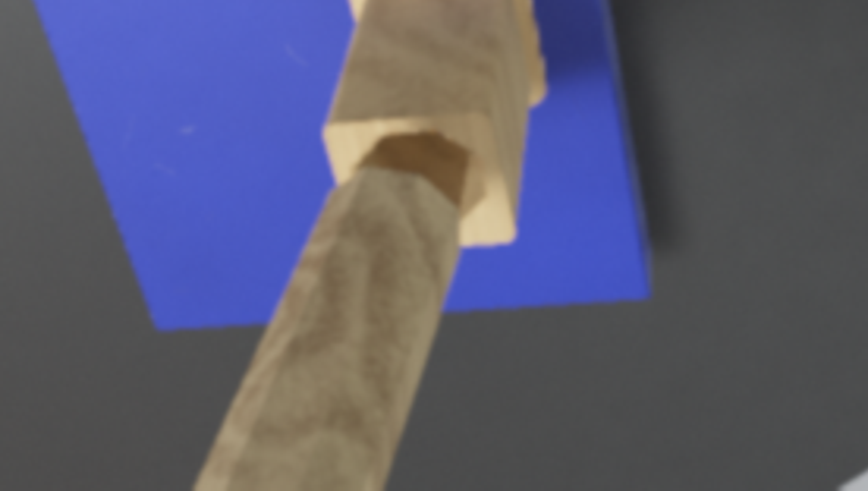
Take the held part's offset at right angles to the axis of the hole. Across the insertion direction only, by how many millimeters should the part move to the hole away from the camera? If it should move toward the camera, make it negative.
+6 mm
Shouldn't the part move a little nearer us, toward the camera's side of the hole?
No
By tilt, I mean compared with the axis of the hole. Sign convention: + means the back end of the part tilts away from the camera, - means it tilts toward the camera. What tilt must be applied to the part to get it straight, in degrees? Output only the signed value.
-3
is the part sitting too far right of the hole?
no
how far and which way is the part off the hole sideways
2 mm left
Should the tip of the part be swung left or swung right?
It should be swung left.
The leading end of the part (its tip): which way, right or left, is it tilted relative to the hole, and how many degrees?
Right, 7°
